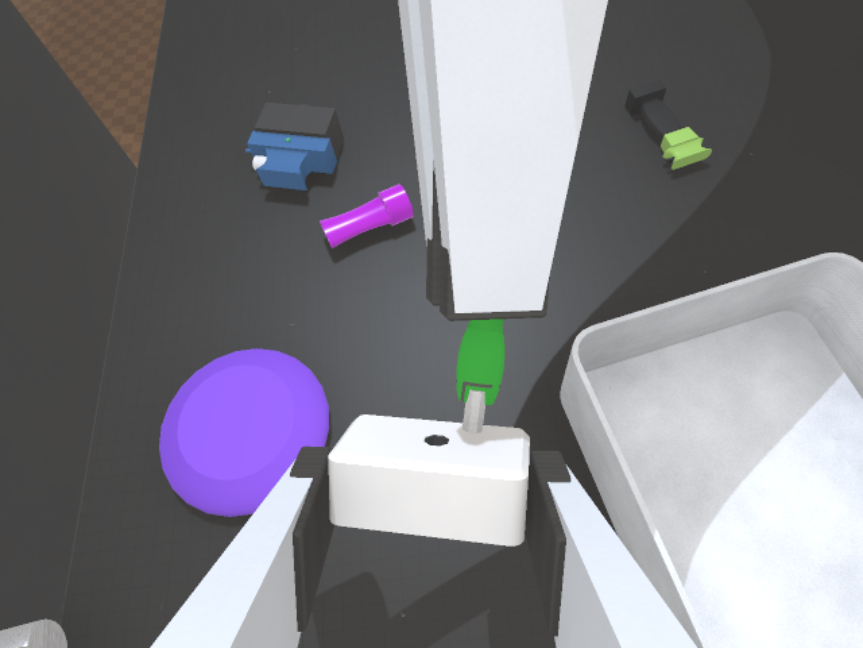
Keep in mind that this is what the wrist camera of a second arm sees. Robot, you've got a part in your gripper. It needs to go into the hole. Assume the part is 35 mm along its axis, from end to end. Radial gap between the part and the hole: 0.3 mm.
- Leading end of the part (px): (472, 429)
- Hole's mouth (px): (436, 440)
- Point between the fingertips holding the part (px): (483, 307)
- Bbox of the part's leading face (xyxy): [462, 426, 481, 433]
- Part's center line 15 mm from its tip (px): (480, 363)
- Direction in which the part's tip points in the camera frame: [-0.11, 0.98, 0.16]
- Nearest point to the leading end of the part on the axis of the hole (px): (436, 427)
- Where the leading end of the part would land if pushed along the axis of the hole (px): (471, 443)
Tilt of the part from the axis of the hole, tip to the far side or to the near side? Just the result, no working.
Near side
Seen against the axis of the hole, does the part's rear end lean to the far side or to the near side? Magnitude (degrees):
Far side, 5.6°
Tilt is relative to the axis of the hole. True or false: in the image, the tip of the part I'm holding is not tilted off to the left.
False
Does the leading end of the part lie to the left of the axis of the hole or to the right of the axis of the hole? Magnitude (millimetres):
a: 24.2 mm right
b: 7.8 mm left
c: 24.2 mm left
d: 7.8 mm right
d
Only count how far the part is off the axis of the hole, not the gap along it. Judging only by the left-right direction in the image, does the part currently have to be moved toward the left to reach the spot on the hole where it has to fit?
Yes
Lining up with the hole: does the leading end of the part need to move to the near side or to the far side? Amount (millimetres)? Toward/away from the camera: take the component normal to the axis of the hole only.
Far side, 0.7 mm
